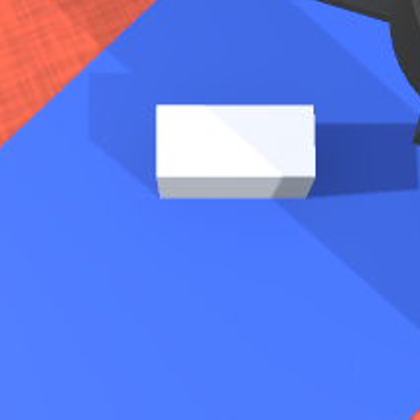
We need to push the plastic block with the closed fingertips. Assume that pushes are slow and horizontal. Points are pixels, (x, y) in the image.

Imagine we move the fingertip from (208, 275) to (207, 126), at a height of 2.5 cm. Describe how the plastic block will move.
It slides, and turns clockwise by about 50° (seen from above).
